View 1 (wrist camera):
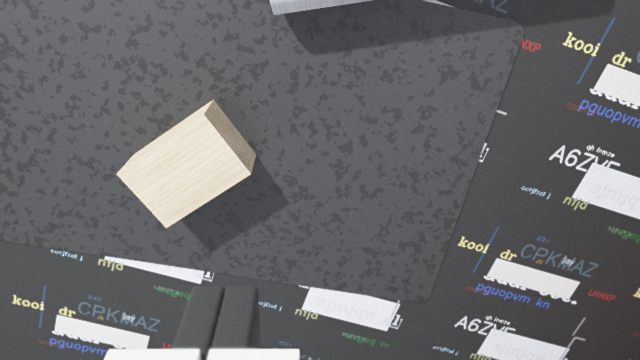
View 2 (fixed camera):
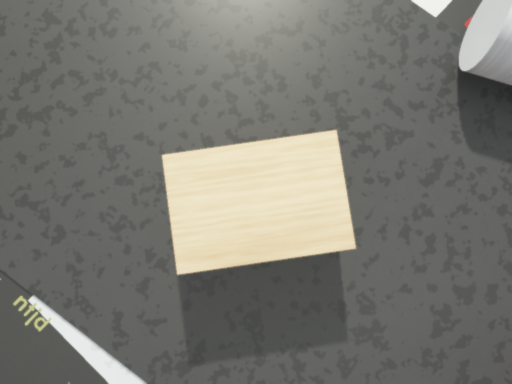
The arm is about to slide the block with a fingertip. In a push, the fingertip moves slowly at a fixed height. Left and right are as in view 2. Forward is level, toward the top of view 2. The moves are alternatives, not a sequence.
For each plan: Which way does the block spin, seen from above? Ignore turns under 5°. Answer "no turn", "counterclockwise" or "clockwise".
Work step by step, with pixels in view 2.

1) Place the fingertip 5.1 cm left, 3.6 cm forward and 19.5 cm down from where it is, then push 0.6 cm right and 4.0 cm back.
Center of mass: (257, 203)
Path: (298, 102) to (312, 193)
Looking along the push, its line passes 2.4 cm left of the center of mass.
Pushing on the left turns it clockwise.
Answer: clockwise

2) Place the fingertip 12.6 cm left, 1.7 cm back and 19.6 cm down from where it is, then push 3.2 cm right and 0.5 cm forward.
Center of mass: (257, 203)
Path: (125, 222) to (198, 211)
The line of the push goes through the center of mass.
That leaves almost no lever to turn it.
Answer: no turn

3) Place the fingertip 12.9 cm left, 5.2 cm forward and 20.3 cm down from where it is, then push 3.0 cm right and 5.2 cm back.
Center of mass: (257, 203)
Path: (127, 72) to (190, 184)
Looking along the push, its line passes 2.2 cm right of the center of mass.
Pushing on the right turns it counterclockwise.
Answer: counterclockwise

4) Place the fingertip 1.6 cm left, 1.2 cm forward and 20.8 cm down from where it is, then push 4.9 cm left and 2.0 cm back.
Center of mass: (257, 203)
Path: (370, 159) to (266, 201)
The line of the push goes through the center of mass.
That leaves almost no lever to turn it.
Answer: no turn

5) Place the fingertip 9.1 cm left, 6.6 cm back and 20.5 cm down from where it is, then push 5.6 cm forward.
Center of mass: (257, 203)
Path: (208, 334) to (209, 208)
Looking along the push, its line passes 2.2 cm left of the center of mass.
Pushing on the left turns it clockwise.
Answer: clockwise

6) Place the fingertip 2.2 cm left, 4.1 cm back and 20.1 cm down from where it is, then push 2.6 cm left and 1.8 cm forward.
Center of mass: (257, 203)
Path: (364, 277) to (303, 235)
The line of the push goes through the center of mass.
The fingertip meets that side 47° from head-on, so it slides along it, and the force ends up right of the center of mass.
That turns it counterclockwise.
Answer: counterclockwise

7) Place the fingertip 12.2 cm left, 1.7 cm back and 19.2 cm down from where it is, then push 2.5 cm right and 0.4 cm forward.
Center of mass: (257, 203)
Path: (131, 222) to (190, 213)
The line of the push goes through the center of mass.
That leaves almost no lever to turn it.
Answer: no turn
